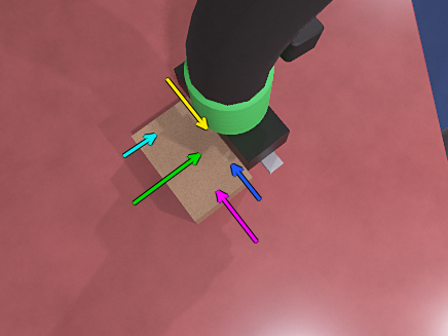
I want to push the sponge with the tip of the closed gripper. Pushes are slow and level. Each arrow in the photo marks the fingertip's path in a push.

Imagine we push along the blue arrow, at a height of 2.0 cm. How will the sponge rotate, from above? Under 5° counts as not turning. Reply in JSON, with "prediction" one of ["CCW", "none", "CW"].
{"prediction": "CCW"}
